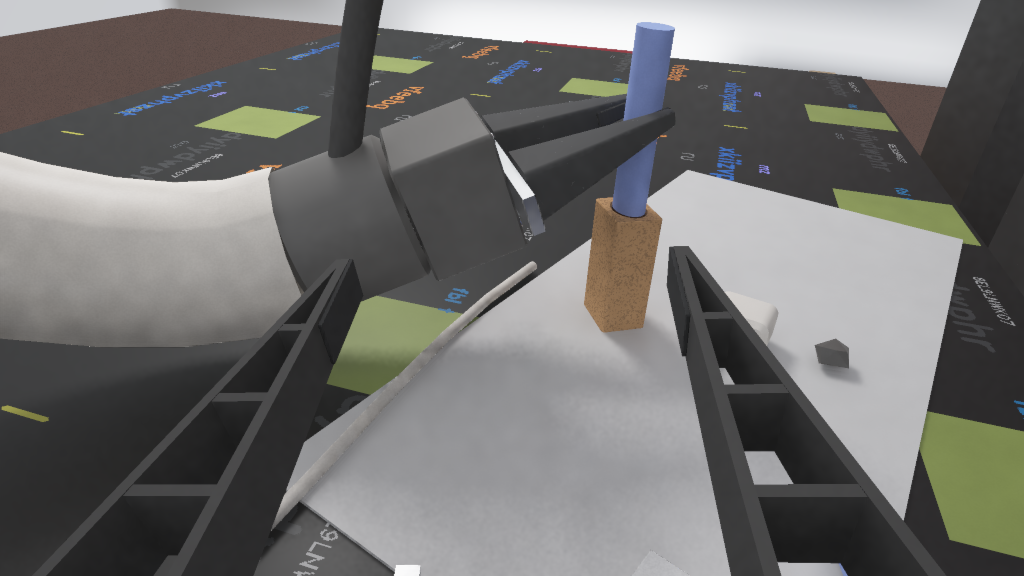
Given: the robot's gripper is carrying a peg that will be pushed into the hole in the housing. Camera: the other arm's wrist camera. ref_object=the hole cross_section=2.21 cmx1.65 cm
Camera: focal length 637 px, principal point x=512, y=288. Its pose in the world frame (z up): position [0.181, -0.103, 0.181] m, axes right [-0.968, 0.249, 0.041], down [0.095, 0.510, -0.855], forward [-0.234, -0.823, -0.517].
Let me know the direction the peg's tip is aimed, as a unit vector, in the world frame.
[0.00, 0.00, -1.00]
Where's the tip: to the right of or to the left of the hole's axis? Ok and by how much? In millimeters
0 mm
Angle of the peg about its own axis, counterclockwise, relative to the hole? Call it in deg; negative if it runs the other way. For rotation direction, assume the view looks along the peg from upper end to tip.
0
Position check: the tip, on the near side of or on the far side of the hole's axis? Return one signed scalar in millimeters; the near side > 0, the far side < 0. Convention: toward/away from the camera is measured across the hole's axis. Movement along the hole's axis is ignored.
0
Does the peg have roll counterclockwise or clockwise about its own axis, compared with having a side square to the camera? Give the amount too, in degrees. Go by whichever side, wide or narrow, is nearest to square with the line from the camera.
Counterclockwise, 27°
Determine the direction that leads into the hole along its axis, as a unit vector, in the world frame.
[0.00, 0.00, -1.00]
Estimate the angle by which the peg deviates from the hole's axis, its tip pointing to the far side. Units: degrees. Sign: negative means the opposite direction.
0
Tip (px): x=628, y=208
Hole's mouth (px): x=628, y=208
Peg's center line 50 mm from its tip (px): x=642, y=112
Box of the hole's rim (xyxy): [611, 200, 645, 217]
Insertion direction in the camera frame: [-0.04, 0.85, 0.52]
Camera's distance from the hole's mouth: 33.9 cm
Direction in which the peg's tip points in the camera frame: [-0.04, 0.85, 0.52]
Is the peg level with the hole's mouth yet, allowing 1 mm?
Yes
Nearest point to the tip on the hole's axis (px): x=628, y=208
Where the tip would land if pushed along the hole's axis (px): x=628, y=208
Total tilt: 0°
